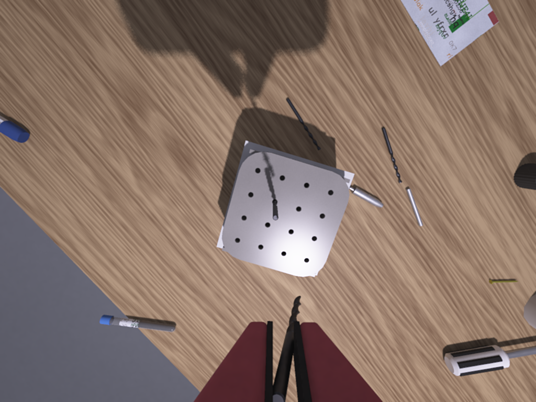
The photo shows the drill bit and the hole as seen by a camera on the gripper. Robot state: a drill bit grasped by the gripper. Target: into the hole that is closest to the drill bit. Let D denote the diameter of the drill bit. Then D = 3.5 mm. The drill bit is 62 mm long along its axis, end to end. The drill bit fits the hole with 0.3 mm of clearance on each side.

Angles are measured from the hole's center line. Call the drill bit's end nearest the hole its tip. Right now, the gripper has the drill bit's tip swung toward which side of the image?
Right

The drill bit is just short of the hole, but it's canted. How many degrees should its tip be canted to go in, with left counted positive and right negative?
+7°

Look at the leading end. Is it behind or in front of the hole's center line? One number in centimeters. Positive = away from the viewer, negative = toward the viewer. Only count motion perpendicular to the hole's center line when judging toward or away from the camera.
0.2

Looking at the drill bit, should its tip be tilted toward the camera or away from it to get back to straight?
toward

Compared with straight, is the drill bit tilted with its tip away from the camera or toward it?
It's tilted with its tip away from the camera.

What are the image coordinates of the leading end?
(298, 298)

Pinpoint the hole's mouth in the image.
(291, 231)

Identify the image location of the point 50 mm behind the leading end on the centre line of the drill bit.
(284, 366)

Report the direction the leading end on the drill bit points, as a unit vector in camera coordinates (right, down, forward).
[0.19, 0.03, 0.98]

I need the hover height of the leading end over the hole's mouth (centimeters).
8.8 cm

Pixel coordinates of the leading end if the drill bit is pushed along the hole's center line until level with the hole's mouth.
(287, 234)
